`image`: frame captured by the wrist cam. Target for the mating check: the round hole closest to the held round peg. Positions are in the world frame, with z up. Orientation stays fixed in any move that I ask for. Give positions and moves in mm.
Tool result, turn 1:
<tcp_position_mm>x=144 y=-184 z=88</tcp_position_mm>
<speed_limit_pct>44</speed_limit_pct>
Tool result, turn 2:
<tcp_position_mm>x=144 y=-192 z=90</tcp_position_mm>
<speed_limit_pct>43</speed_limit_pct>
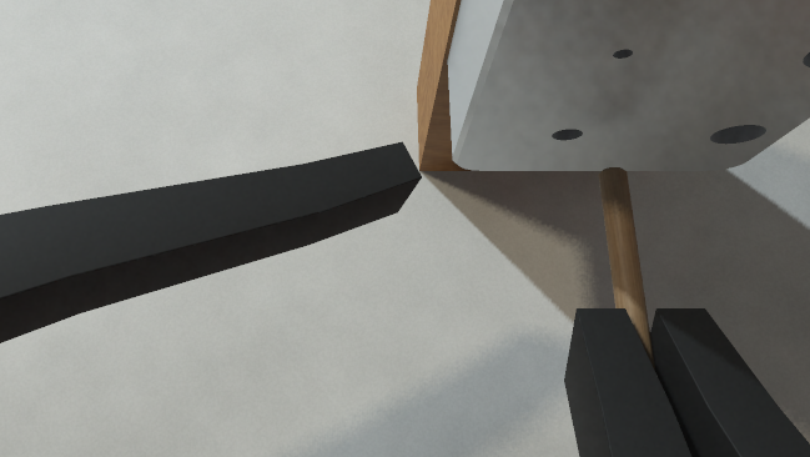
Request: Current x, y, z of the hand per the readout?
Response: x=144 y=-192 z=90

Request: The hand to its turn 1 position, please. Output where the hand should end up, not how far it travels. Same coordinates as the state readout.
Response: x=144 y=-184 z=88
